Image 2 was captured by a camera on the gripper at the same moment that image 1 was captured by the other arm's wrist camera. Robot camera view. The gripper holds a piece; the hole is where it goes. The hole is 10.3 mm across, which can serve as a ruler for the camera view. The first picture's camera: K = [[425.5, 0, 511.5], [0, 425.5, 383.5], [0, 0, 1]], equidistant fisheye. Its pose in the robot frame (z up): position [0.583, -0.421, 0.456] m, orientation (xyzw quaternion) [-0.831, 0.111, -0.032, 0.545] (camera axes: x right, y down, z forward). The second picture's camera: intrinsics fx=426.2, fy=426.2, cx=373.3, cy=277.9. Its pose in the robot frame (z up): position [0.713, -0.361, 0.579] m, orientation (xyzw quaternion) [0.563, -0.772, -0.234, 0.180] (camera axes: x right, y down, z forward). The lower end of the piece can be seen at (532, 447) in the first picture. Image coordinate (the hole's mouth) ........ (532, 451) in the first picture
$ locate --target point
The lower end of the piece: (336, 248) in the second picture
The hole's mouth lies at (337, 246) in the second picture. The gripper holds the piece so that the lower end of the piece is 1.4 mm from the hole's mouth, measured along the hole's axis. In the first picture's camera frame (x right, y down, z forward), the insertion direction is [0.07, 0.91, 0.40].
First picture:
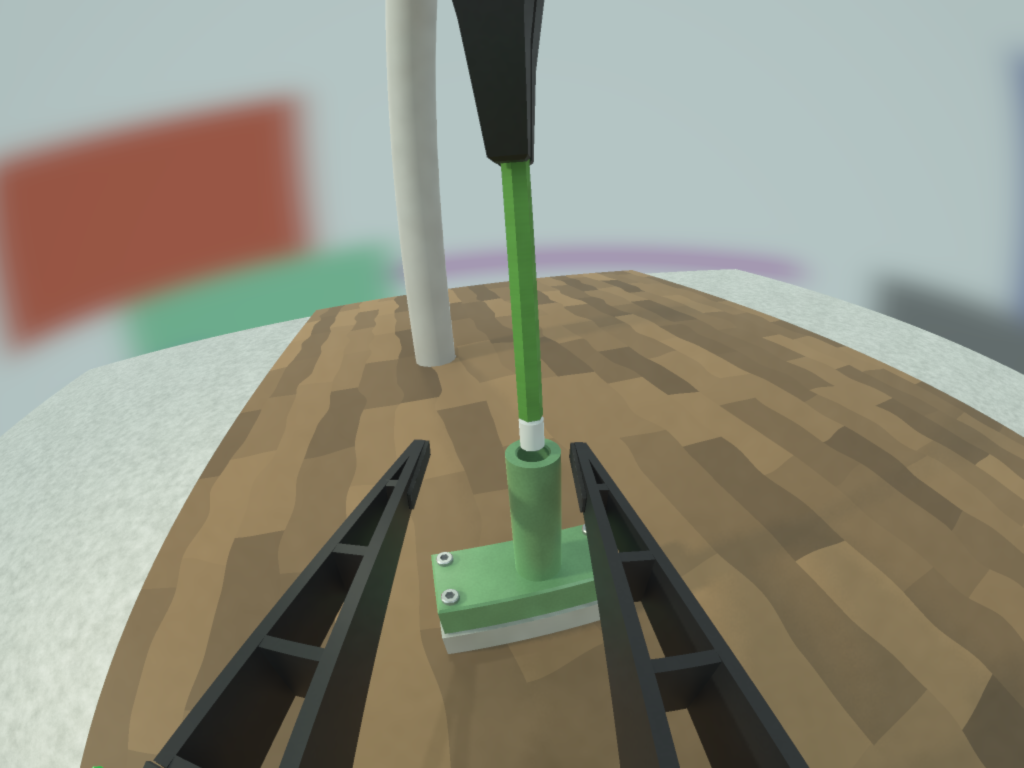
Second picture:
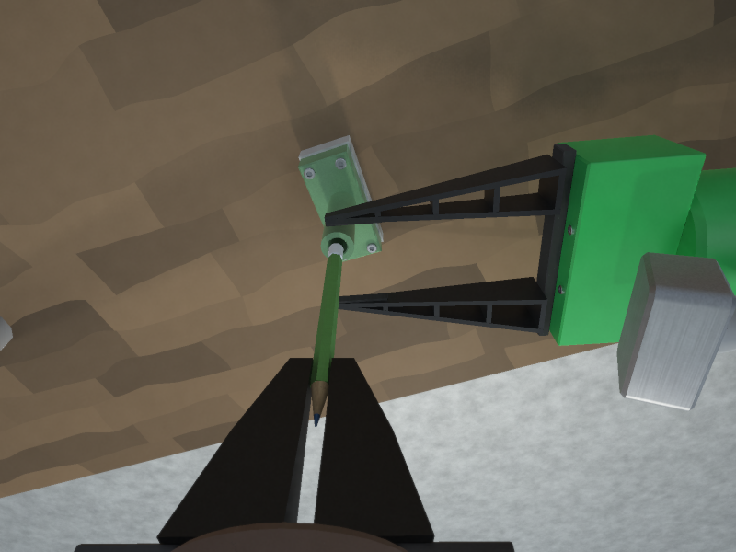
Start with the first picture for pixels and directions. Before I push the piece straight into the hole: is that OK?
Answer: Yes. It's lined up and straight, so push it straight in.
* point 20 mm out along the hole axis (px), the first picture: (529, 394)
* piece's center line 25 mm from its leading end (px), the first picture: (528, 373)
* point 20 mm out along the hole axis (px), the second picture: (335, 267)
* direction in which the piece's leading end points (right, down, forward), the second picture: [-0.01, -0.56, 0.83]
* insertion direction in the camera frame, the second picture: [-0.01, -0.56, 0.83]
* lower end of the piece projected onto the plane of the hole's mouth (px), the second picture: (336, 247)
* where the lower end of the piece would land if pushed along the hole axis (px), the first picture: (532, 450)
